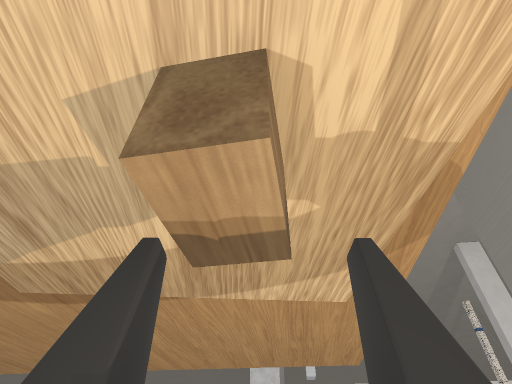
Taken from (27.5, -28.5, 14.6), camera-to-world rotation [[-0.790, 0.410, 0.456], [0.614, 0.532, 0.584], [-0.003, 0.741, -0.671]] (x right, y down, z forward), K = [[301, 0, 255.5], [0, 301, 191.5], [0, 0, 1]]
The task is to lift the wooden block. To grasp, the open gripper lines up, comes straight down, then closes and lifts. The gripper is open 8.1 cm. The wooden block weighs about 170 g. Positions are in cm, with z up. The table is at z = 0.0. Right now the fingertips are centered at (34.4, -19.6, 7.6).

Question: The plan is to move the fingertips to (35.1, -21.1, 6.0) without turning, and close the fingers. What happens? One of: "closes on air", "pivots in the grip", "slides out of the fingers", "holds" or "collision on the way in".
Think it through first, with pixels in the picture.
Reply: Open fingertips: (133, 207) and (313, 208)
Their height above the table: 6.0 cm
Way in: clear.
The fingers overlap it by 0.8 cm from their tips.
Width at the pads: 5.6 cm
Once gripped, the pads press on it about 10° from head-on.
Weight: about 170 g
Center of mass: (227, 164), 0.3 cm horizontally from the middle of where it's gripped
The pads can hold that.
Answer: holds
